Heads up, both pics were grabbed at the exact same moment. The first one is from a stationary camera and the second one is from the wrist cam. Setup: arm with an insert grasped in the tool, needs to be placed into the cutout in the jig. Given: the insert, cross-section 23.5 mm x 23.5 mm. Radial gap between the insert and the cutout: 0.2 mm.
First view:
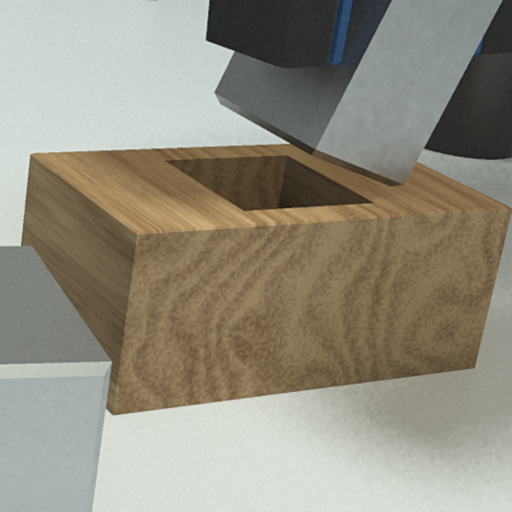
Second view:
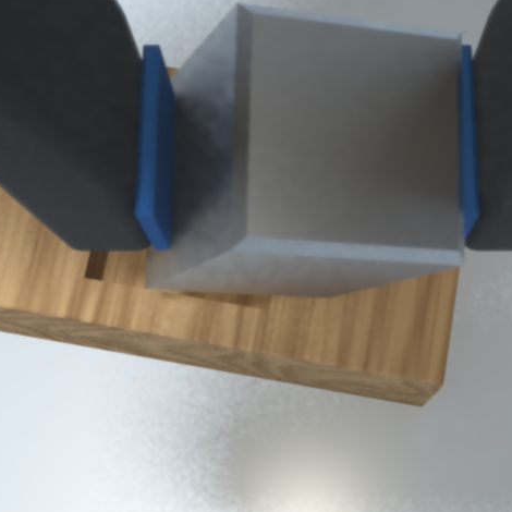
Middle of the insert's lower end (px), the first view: (305, 145)
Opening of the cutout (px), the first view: (267, 181)
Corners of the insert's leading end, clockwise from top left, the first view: (220, 104), (300, 136), (391, 186), (311, 155)
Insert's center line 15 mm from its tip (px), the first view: (349, 58)
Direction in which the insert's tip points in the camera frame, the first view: [-0.42, 0.88, 0.21]
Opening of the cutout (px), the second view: (194, 204)
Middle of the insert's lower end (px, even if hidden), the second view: (239, 200)
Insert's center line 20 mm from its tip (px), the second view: (291, 170)
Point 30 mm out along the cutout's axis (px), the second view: (168, 129)
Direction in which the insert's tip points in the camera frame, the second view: [-0.34, 0.20, 0.92]
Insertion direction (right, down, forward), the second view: [0.00, 0.30, 0.95]
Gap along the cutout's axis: 5.7 mm
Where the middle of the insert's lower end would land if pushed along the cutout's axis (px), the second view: (241, 212)
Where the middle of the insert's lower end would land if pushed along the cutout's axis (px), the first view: (299, 179)
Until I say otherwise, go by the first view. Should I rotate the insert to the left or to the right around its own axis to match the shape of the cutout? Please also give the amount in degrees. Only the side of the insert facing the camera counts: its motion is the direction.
10.0° left
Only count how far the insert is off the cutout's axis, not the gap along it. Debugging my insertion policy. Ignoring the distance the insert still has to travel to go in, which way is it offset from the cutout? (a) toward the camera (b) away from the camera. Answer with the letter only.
b
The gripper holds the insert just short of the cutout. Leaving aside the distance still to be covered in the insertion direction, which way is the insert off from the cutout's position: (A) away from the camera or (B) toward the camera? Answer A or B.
A
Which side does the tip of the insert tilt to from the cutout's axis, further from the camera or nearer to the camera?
Nearer
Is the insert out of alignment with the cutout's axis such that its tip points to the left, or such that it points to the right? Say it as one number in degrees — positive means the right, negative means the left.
-17.2
